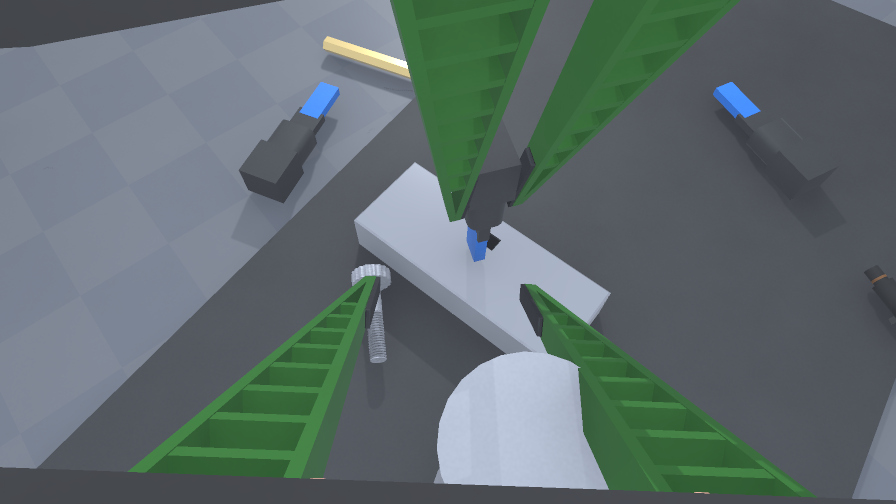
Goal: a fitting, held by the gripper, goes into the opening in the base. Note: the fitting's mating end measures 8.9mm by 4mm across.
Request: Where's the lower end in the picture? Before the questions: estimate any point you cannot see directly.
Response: [475, 250]

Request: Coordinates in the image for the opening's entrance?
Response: [484, 237]

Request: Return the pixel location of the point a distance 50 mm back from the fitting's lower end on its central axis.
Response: [484, 165]

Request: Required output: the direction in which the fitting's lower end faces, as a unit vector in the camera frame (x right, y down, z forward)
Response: [-0.01, 0.48, 0.88]

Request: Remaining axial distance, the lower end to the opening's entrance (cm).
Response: 0.16 cm

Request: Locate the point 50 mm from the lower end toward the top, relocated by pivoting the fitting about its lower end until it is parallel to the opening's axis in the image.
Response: [485, 164]

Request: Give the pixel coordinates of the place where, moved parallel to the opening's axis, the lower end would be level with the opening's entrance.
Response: [475, 252]

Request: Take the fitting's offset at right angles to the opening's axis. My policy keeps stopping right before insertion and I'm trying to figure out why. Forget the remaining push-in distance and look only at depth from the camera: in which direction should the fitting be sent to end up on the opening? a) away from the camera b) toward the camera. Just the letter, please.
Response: a

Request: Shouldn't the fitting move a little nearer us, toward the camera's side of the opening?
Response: No

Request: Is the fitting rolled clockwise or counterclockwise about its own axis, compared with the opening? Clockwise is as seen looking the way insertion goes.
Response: Clockwise

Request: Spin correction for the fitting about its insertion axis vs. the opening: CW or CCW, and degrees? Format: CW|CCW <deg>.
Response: CCW 35
